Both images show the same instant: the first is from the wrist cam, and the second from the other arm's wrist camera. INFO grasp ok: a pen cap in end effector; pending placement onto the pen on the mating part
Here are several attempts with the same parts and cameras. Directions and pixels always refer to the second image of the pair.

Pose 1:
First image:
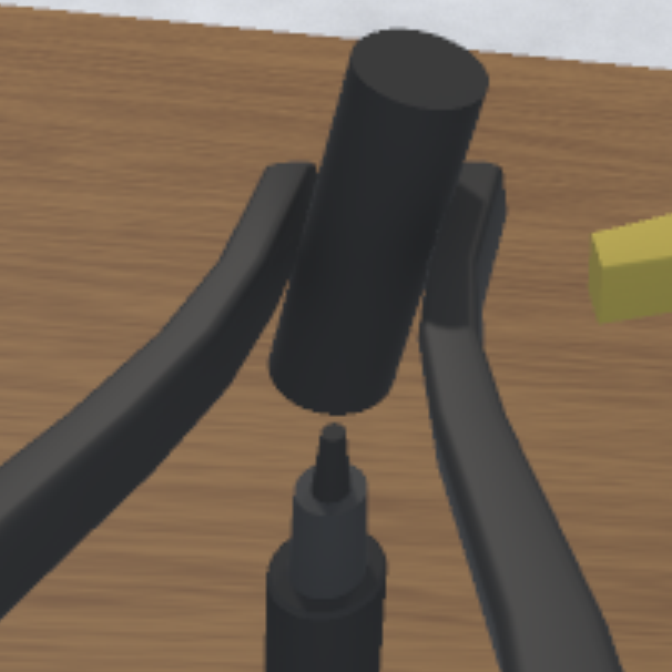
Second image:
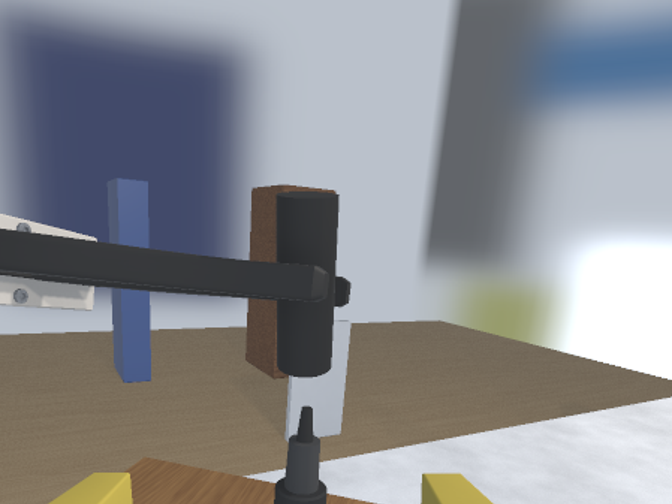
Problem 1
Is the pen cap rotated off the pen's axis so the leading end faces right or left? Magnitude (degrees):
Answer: 3° right

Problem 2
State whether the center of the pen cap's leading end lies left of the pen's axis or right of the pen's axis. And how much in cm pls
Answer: 0.2 cm left

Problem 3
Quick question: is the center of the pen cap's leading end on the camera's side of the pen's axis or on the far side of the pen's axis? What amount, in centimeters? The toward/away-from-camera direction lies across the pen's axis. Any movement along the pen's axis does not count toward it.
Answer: 0.1 cm to the far side

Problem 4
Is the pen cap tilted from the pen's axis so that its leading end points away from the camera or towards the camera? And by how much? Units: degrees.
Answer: 10° away

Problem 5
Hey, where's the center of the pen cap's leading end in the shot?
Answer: (304, 366)

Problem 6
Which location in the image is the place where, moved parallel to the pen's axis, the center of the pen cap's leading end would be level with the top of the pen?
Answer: (301, 406)

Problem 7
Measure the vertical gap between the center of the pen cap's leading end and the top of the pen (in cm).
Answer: 1.1

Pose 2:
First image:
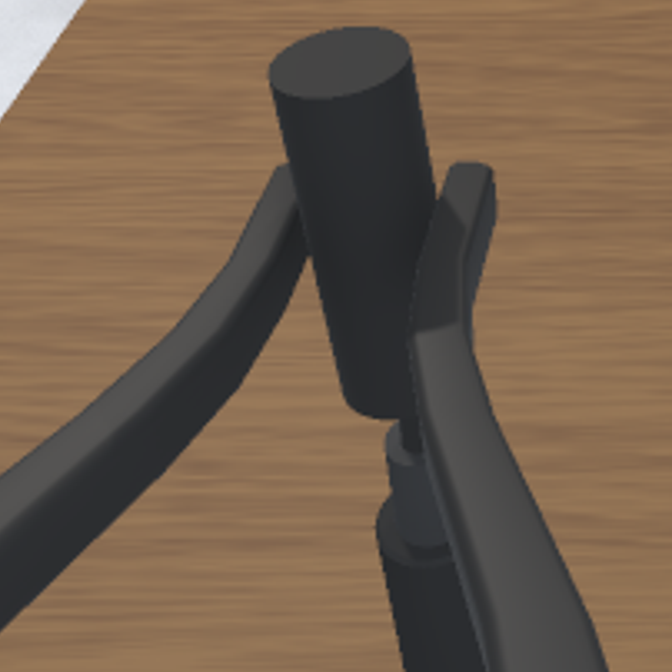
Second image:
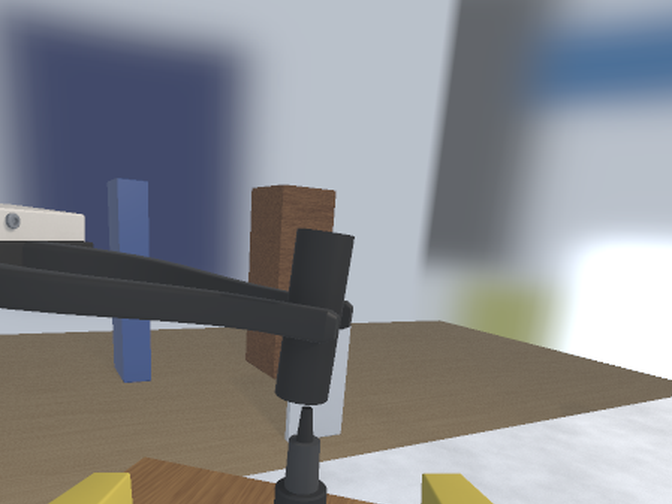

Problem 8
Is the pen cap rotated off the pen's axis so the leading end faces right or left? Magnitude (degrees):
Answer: 4° left

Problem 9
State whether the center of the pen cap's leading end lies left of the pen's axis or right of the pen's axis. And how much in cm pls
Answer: 0.2 cm left

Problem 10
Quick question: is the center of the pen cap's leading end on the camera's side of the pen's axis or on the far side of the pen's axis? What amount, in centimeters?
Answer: 0.0 cm

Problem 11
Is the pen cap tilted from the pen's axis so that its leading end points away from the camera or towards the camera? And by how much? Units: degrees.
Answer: 2° towards

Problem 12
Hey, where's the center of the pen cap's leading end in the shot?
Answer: (301, 396)

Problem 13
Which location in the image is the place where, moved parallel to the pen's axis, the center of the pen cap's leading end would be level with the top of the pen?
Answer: (300, 406)

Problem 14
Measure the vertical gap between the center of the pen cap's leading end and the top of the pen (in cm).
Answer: 0.3
